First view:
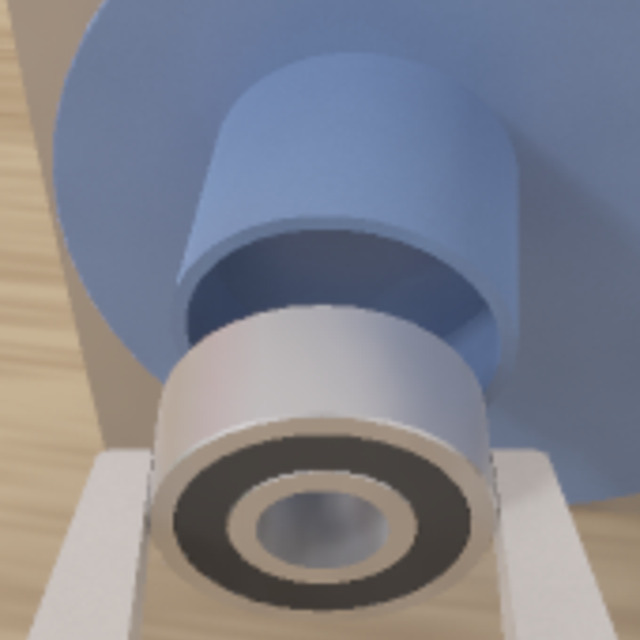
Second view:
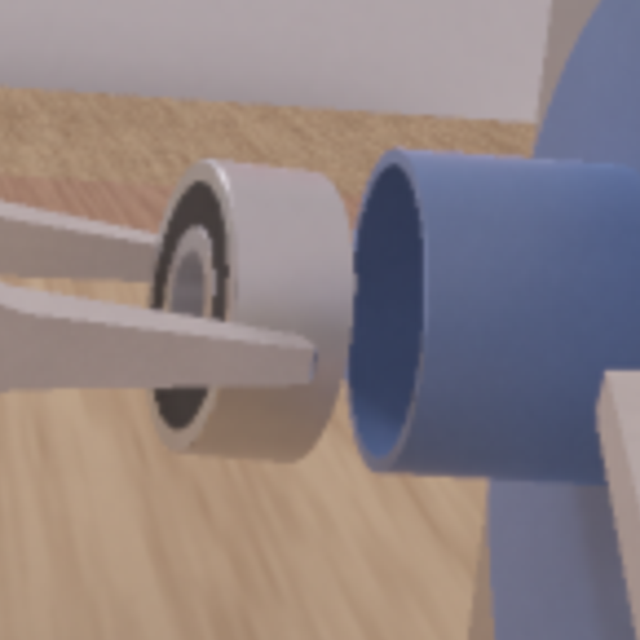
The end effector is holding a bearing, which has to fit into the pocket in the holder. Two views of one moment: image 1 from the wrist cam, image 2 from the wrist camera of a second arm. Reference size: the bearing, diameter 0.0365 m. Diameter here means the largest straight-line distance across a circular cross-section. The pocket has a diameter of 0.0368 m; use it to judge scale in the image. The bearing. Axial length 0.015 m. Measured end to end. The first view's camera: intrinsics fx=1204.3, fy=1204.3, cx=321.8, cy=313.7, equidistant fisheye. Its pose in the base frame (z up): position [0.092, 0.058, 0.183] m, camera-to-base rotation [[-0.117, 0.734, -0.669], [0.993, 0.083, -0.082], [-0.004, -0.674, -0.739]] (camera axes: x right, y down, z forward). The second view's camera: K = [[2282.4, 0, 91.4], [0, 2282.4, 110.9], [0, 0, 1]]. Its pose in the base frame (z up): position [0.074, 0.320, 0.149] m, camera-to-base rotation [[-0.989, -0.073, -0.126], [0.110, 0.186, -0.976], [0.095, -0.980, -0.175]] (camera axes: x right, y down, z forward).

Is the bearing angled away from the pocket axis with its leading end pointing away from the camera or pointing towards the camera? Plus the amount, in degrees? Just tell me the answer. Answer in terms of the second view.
away, 8 deg
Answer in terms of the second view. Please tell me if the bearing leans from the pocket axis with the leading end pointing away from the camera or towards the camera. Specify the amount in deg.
away, 8 deg
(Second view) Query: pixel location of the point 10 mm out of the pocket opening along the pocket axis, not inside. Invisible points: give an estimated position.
[305, 304]
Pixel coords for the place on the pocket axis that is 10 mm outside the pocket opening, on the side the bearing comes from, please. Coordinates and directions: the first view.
[332, 412]
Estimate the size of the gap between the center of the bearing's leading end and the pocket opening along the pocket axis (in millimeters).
10.4 mm
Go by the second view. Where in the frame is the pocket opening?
[383, 309]
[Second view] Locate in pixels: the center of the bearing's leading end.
[298, 316]
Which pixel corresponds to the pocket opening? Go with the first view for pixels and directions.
[341, 344]
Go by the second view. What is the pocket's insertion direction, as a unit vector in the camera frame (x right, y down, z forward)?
[0.99, 0.07, 0.13]
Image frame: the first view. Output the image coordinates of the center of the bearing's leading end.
[322, 424]
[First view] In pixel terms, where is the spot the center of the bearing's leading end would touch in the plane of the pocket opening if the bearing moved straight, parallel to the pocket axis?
[332, 354]
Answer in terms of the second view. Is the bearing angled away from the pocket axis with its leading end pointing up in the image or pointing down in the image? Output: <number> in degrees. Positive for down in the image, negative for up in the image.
2
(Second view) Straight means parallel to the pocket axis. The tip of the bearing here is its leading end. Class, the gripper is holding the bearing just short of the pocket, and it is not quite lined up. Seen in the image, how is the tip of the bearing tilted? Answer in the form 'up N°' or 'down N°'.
down 2°
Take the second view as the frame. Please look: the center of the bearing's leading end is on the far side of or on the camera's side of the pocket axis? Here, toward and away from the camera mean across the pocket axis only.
far side
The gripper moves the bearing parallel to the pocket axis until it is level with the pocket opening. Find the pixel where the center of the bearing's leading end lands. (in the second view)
[379, 322]
